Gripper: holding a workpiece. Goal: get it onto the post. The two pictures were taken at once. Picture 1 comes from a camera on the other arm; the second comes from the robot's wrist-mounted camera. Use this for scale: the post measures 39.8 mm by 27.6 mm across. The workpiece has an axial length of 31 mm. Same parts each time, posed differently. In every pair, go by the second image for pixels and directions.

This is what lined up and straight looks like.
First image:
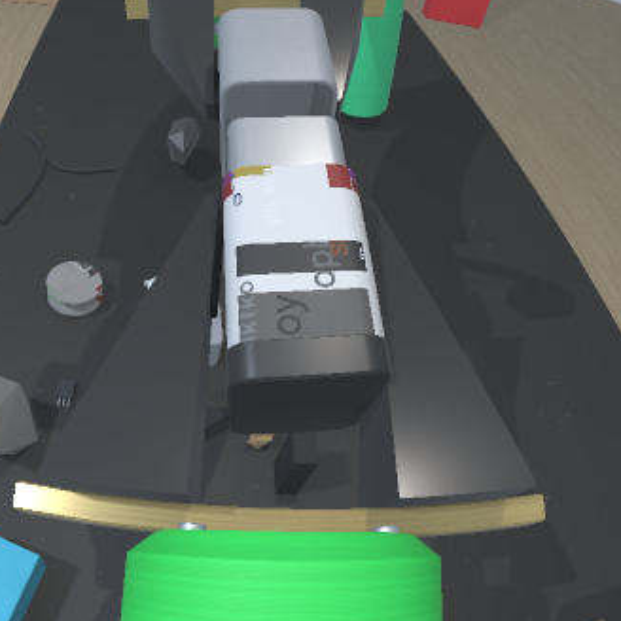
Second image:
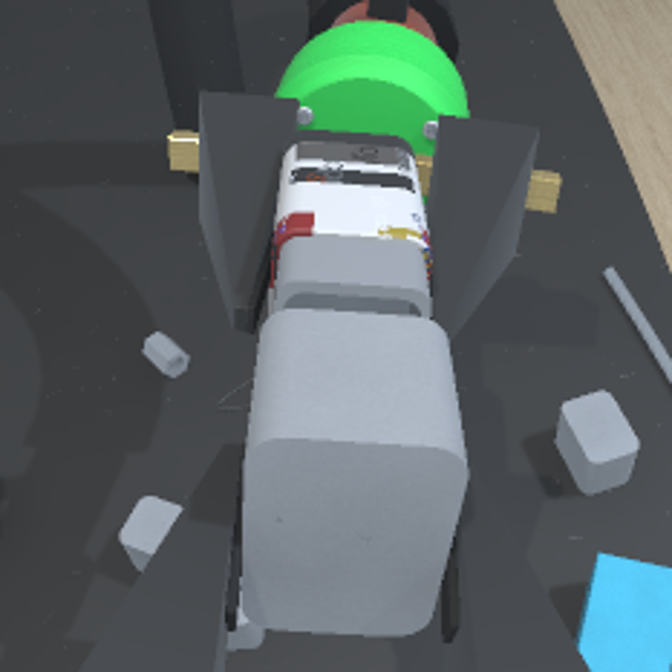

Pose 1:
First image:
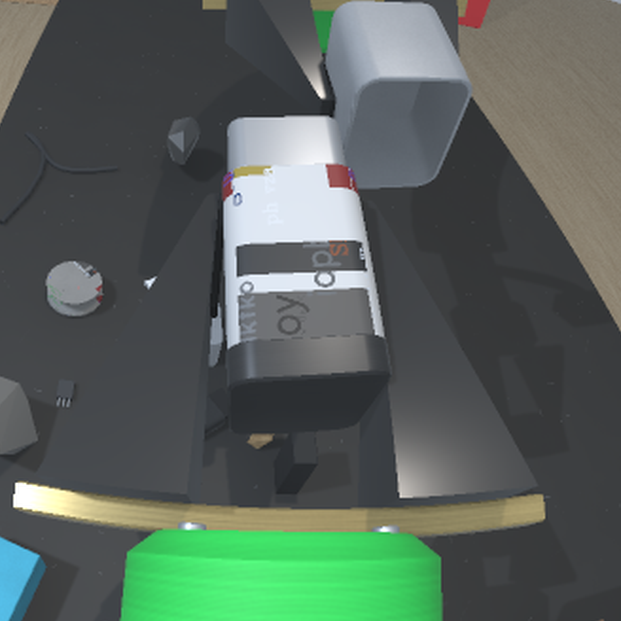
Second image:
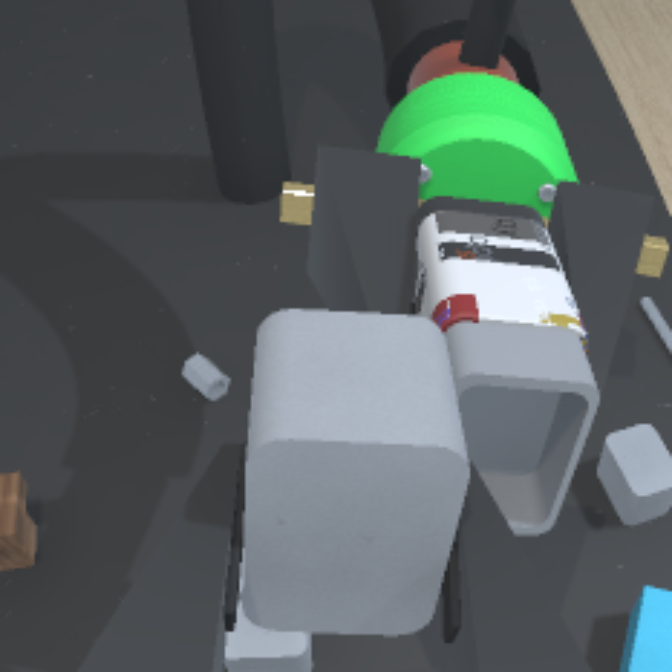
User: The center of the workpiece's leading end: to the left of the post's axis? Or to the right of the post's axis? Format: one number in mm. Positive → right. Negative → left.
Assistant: -28.7

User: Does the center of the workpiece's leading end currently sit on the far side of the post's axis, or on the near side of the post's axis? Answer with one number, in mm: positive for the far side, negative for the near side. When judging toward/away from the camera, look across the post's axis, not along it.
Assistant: -17.2

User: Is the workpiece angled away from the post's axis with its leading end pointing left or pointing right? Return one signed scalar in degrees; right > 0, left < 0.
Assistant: -1.3

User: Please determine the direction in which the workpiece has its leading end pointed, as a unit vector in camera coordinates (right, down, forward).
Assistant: [0.03, -0.62, 0.78]

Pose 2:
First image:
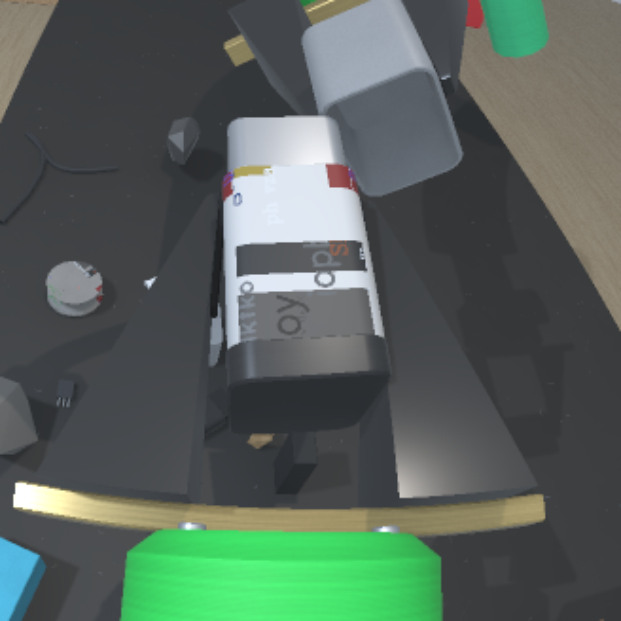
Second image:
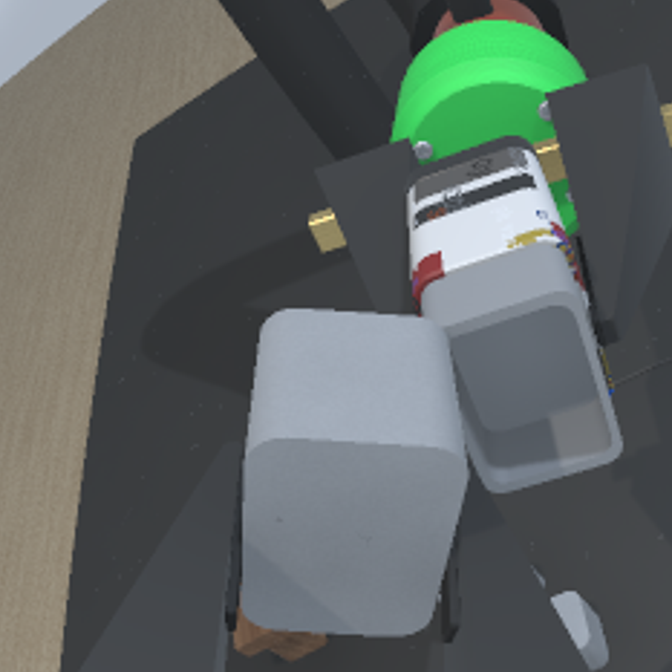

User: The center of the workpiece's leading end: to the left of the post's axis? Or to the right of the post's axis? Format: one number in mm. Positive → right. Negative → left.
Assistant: -32.4

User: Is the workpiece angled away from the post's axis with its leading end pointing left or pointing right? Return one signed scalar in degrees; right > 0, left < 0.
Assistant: -2.3

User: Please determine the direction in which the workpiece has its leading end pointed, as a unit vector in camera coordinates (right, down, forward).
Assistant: [0.06, -0.62, 0.78]

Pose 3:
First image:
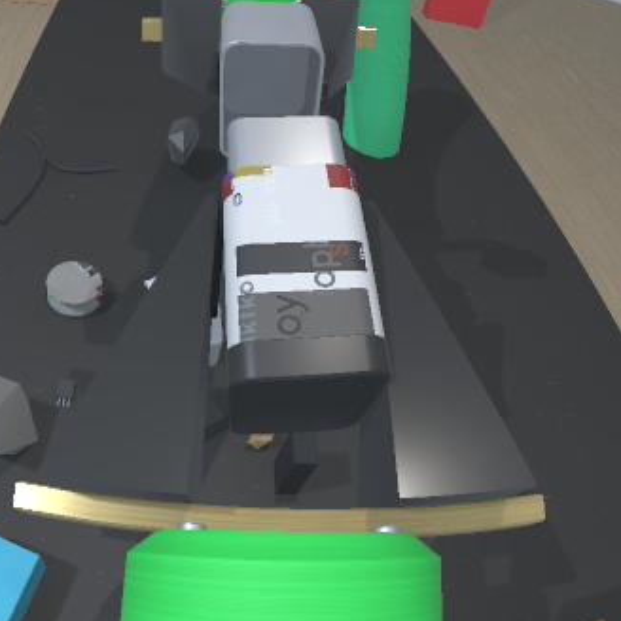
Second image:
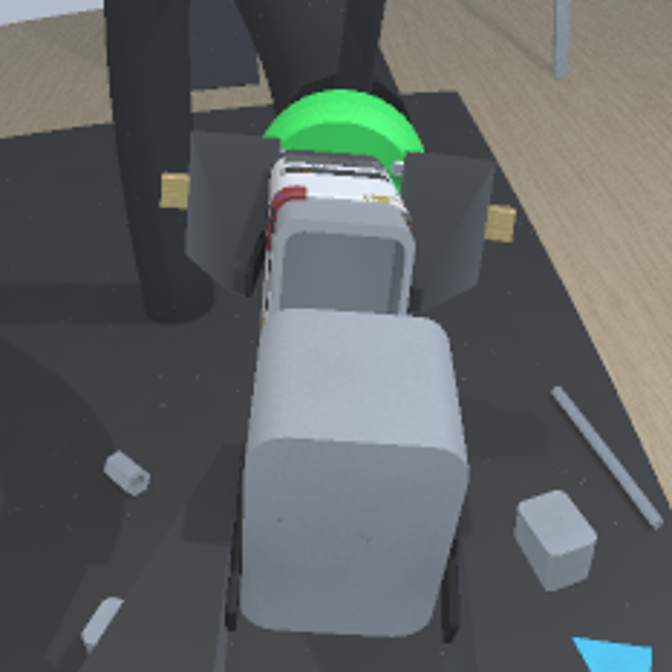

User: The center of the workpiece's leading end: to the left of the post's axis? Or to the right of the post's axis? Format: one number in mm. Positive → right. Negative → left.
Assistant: -1.4

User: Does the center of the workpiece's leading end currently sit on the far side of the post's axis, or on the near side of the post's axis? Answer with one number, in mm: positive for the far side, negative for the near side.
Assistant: +6.2

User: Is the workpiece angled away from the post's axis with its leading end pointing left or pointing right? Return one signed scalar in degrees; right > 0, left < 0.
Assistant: +5.3

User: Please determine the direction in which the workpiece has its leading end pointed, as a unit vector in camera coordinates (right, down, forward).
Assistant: [0.06, -0.62, 0.78]

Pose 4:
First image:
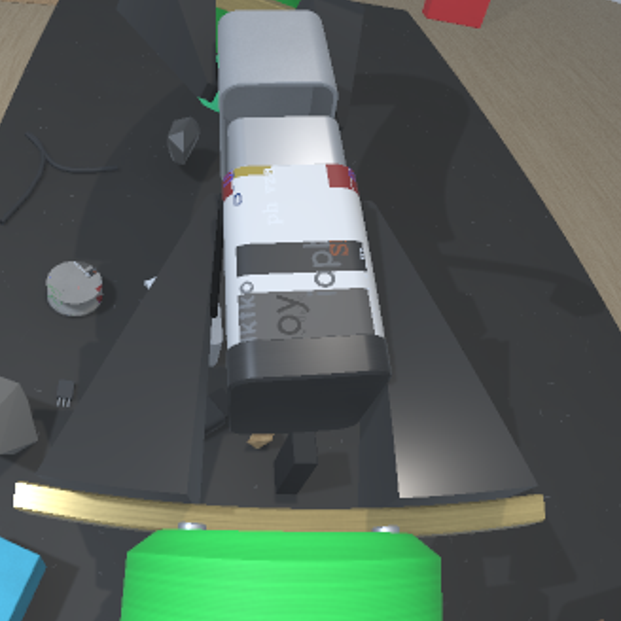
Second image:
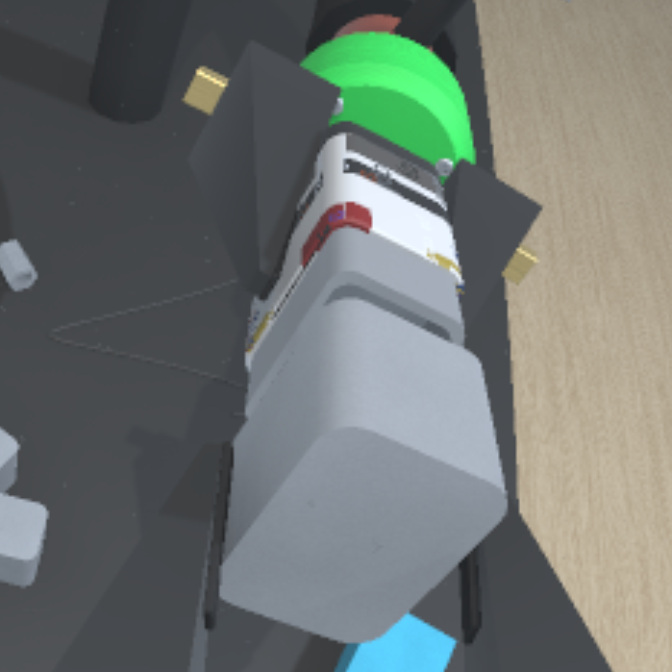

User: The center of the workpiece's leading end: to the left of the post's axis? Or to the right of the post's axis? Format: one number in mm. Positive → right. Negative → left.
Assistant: 0.0

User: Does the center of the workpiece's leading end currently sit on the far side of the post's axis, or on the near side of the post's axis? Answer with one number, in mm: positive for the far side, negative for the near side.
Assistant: +0.3

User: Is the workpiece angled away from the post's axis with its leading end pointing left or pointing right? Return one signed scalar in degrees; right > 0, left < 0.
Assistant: 0.0

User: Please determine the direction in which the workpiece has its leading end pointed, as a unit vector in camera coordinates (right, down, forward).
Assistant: [0.06, -0.62, 0.78]
